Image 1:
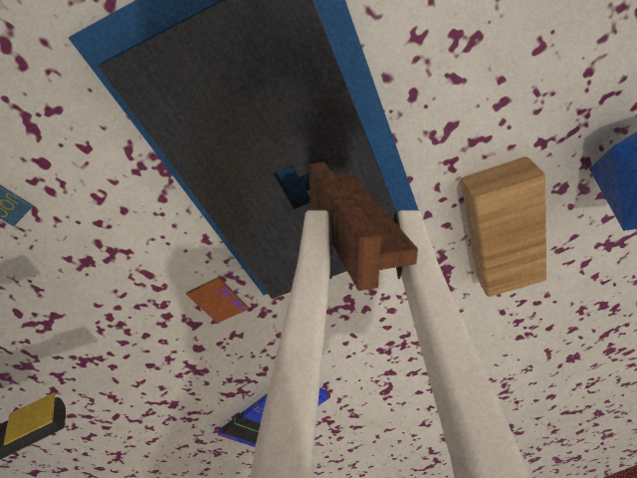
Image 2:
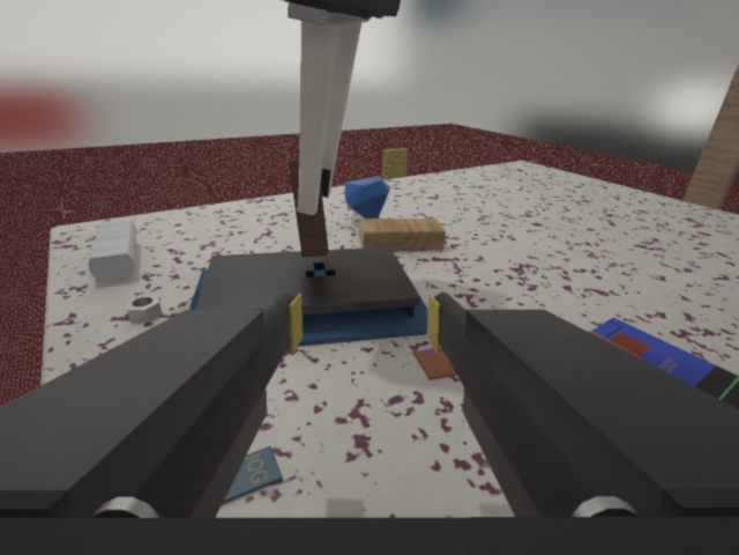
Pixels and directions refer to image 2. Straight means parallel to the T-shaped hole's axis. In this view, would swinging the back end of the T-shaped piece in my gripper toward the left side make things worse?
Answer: Yes
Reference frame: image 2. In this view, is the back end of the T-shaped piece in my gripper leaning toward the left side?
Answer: Yes
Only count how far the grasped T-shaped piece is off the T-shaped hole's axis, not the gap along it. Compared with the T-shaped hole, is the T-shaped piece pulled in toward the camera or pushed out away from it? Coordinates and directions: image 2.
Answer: Pushed out
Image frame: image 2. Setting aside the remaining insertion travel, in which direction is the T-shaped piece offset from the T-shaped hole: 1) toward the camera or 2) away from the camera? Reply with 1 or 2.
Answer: 2
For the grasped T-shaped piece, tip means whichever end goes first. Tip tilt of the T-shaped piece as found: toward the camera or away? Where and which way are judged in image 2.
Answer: As found, the tip is tilted 12° toward the camera.
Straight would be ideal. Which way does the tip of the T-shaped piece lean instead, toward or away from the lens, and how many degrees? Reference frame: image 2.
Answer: Toward the lens, 12°
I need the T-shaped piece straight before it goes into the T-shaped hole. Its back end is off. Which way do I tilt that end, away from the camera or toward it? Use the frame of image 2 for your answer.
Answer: Toward the camera.
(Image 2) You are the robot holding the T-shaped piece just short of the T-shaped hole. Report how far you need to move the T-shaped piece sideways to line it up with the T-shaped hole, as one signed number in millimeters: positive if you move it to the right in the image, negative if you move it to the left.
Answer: +1.2 mm
